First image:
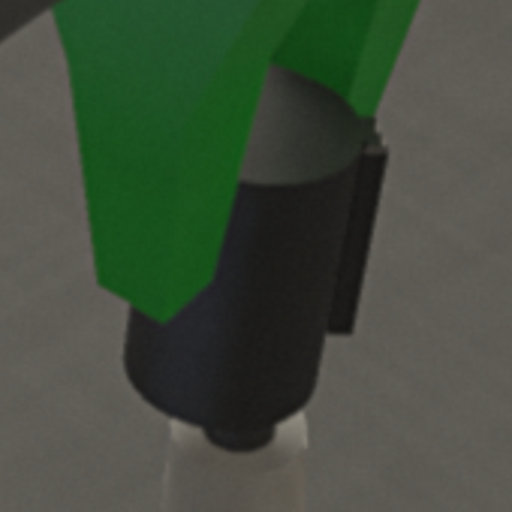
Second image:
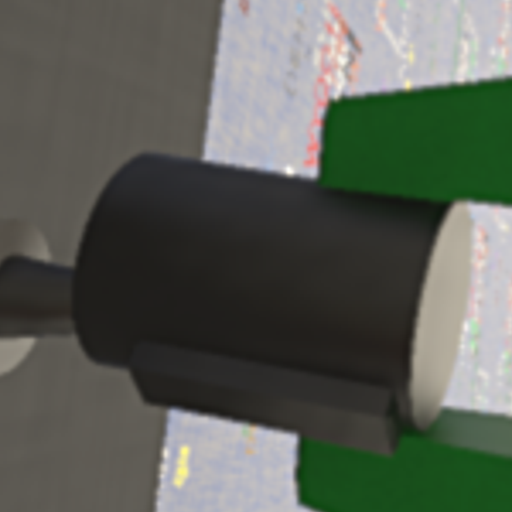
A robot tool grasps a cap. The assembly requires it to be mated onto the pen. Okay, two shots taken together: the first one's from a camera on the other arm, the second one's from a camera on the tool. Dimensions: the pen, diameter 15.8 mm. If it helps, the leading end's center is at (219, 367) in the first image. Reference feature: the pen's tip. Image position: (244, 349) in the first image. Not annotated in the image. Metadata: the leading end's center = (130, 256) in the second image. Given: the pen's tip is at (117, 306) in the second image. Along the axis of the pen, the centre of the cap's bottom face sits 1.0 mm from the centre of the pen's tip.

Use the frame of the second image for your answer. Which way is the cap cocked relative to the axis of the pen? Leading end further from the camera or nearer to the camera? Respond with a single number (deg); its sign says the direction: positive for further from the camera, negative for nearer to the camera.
1

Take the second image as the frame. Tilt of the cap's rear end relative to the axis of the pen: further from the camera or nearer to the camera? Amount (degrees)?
1° nearer

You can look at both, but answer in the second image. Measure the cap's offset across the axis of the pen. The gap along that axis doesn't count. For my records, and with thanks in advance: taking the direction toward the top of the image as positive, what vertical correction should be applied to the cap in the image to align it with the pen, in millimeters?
-4.5 mm

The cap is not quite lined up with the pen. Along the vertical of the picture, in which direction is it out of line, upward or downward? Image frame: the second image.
Upward
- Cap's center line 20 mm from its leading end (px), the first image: (245, 207)
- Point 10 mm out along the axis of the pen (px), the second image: (220, 315)
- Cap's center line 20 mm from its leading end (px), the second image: (335, 293)
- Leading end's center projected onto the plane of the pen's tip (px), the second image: (120, 256)
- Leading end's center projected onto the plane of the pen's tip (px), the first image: (219, 374)
